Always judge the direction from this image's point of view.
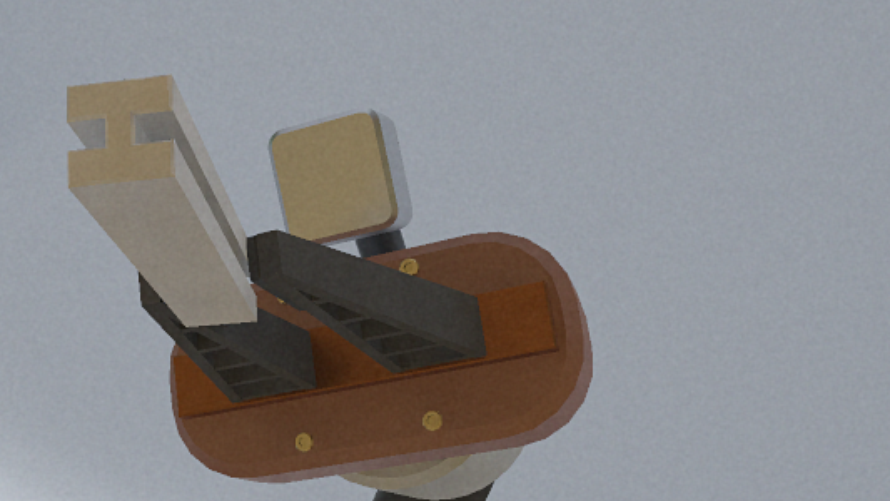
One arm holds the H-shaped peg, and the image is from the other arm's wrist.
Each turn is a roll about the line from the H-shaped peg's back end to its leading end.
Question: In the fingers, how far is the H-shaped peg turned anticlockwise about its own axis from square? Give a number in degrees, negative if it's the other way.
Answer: -3.9
